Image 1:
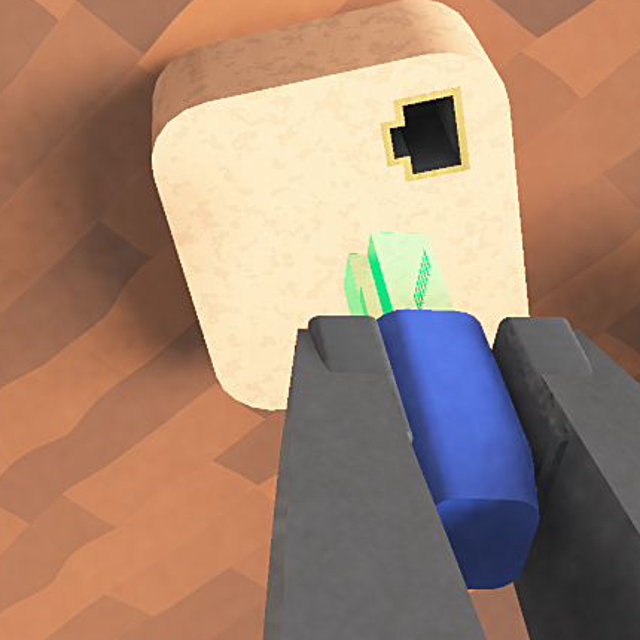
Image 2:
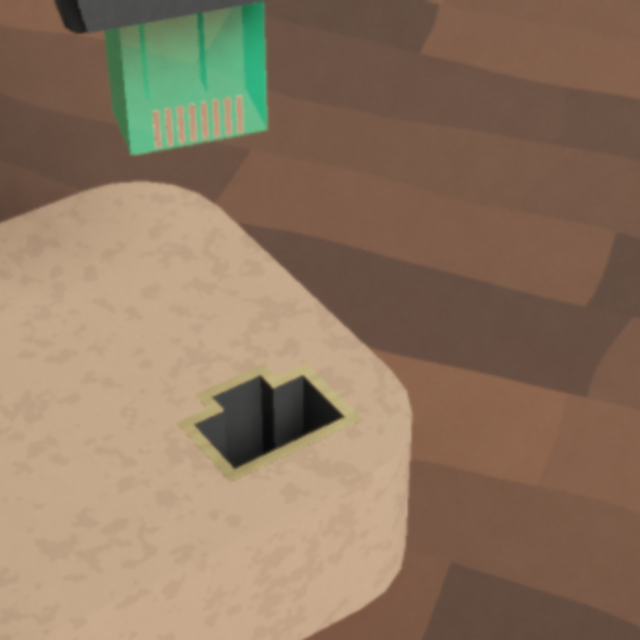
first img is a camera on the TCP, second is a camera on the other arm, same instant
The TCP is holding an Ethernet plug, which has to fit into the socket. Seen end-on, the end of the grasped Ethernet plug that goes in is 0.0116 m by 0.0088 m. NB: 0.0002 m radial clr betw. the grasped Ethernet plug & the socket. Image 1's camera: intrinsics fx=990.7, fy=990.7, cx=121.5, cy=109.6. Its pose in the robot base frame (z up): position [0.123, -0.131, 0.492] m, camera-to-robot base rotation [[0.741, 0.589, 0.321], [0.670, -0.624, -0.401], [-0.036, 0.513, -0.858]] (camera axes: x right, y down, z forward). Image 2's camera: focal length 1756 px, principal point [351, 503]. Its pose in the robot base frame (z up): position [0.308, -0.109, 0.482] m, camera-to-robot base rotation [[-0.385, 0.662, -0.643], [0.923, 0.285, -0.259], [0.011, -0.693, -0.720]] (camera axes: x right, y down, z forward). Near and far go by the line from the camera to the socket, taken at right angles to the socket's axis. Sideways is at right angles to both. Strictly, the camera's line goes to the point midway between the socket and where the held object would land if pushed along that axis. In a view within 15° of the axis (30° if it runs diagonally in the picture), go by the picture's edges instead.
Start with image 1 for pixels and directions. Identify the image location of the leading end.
[390, 269]
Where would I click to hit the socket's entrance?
[432, 135]
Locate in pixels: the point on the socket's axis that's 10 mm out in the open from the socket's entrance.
[449, 175]
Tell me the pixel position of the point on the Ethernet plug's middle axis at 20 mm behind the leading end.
[428, 394]
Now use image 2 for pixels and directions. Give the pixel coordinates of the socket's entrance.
[269, 421]
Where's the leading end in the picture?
[189, 122]
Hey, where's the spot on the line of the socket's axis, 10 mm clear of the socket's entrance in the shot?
[267, 337]
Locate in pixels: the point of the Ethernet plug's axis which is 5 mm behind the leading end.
[186, 70]
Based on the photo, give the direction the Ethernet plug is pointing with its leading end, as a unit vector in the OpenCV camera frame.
[-0.01, 0.69, 0.72]
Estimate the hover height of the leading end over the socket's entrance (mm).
26
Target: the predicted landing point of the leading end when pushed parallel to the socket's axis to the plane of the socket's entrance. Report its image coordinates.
[204, 356]
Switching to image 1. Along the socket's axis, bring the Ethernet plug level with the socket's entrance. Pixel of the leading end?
[355, 152]
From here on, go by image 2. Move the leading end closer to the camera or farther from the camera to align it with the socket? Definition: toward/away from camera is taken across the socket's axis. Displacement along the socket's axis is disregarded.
closer
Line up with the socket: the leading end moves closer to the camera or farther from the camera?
closer
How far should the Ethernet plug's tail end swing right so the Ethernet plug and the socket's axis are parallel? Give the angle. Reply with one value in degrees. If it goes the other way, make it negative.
0.0
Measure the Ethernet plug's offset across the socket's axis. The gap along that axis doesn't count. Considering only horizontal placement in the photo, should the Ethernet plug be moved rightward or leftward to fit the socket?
It should be moved rightward.
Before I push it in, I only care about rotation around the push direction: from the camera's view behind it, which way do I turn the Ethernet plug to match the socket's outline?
Counterclockwise
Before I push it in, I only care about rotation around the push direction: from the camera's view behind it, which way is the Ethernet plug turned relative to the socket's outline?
Clockwise
